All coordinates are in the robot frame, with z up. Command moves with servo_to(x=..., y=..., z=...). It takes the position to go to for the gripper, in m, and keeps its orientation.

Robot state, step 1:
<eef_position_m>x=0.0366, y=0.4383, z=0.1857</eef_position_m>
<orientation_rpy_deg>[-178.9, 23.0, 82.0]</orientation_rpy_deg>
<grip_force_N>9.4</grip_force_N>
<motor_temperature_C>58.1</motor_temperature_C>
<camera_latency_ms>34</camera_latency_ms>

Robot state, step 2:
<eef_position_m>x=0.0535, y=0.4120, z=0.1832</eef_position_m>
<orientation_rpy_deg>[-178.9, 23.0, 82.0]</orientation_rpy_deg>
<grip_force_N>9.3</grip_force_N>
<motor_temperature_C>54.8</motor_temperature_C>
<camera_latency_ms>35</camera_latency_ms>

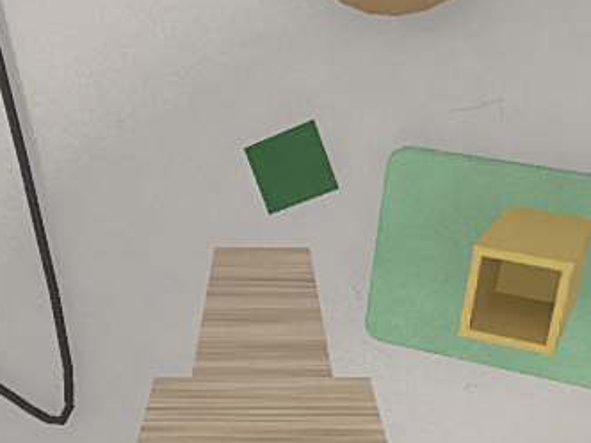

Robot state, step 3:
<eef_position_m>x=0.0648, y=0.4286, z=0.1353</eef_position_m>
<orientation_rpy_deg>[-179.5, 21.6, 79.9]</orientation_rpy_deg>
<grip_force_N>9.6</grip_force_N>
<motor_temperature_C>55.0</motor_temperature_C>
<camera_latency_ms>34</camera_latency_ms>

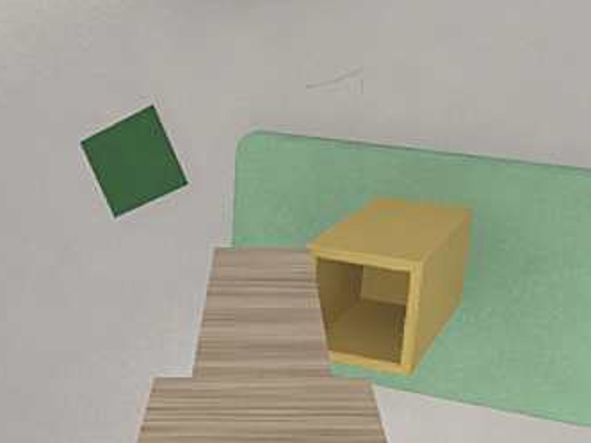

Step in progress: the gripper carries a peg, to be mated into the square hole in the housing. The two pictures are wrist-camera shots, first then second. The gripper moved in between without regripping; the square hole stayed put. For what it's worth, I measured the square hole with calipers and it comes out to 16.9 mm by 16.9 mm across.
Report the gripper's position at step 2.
x=0.0535, y=0.4120, z=0.1832
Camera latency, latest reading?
34 ms
